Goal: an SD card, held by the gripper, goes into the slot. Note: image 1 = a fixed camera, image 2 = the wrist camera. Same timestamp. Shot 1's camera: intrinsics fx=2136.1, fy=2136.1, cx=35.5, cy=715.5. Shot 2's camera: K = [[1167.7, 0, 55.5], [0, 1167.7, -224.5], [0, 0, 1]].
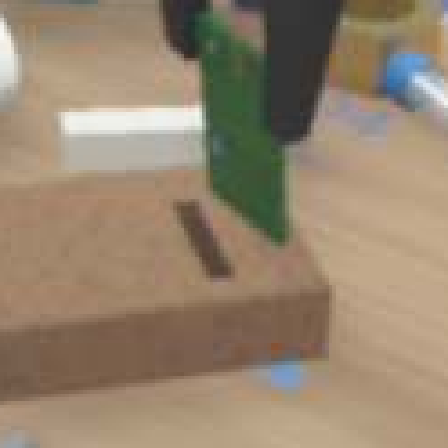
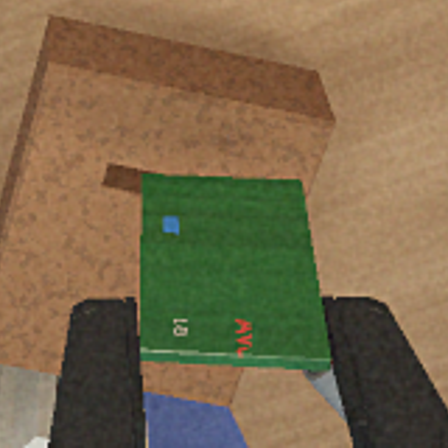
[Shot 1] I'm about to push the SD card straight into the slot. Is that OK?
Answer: Not yet. Tilt the SD card's back end 5 degrees right, pivoting on its leading end. Roll it 14 degrees clockwise, as seen from its back end. Shift the SD card 7.5 mm left and 0.9 mm farther from the camera. Then slide it straight in.
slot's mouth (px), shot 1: (202, 238)
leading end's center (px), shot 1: (247, 216)
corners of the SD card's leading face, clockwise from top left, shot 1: (208, 191), (218, 187), (288, 242), (277, 246)
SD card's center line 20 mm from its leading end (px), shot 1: (241, 107)
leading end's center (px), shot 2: (221, 181)
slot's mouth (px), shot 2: (186, 191)
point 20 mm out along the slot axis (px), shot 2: (200, 286)
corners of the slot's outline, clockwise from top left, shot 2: (108, 164), (270, 197), (262, 219), (101, 186)
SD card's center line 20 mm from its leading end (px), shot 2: (228, 285)
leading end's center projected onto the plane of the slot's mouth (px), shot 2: (216, 160)
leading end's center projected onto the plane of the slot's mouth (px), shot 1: (246, 242)

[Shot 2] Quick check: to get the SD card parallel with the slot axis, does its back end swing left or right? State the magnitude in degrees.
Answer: 5 degrees right

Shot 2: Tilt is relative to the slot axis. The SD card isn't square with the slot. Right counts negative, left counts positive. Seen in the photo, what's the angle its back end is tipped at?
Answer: 5°
